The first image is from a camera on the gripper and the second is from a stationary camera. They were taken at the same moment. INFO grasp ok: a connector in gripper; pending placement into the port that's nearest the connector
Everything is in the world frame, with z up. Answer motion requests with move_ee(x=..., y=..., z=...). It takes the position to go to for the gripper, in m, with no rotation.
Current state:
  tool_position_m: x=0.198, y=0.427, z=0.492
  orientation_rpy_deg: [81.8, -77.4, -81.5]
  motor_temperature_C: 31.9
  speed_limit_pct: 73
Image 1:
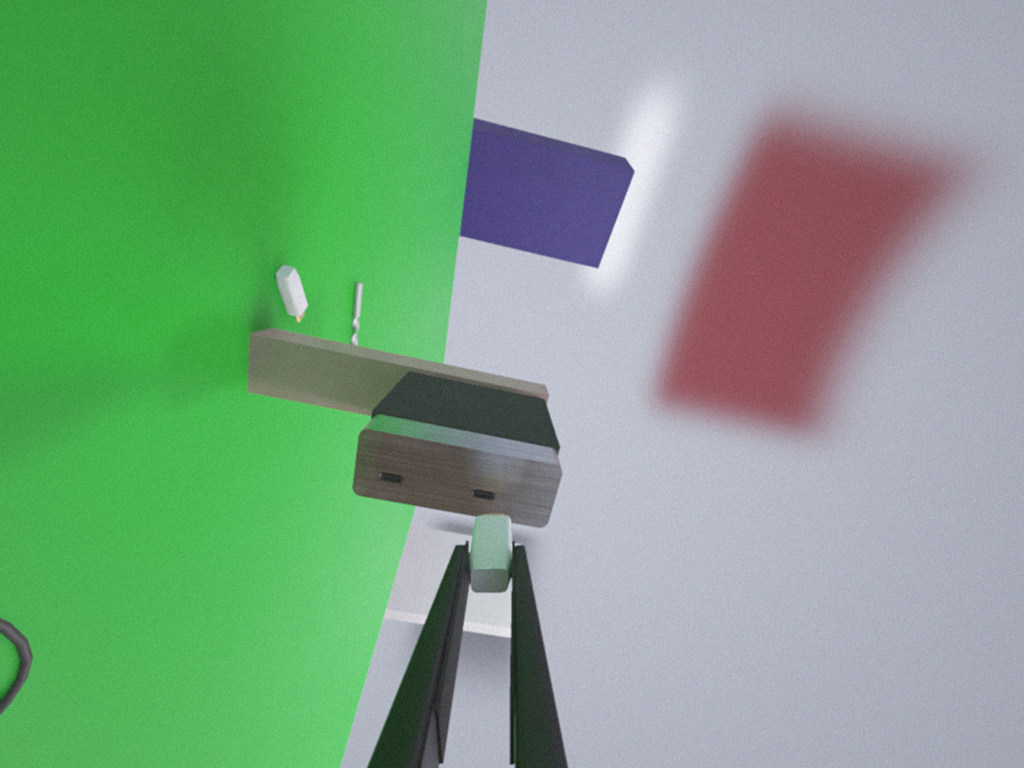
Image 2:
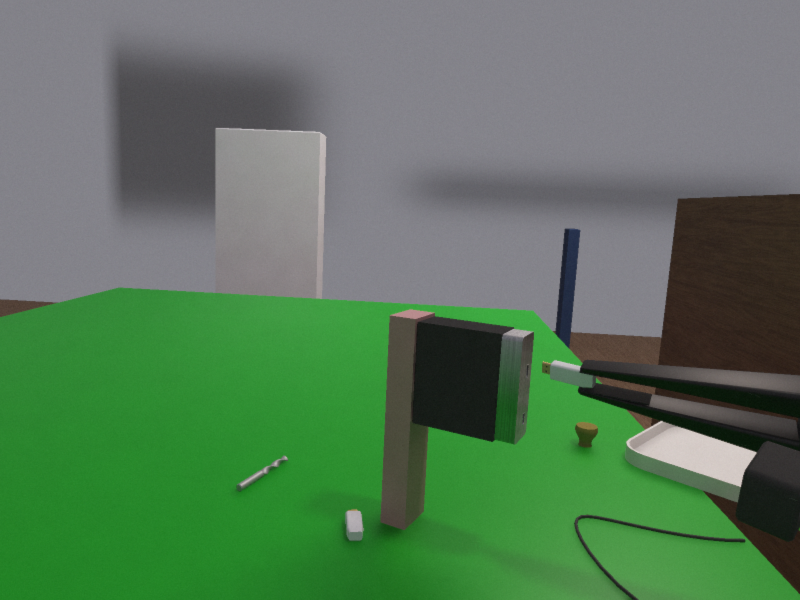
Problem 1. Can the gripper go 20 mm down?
move_ee(x=0.198, y=0.427, z=0.472)

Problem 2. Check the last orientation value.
[81.8, -77.4, -81.5]
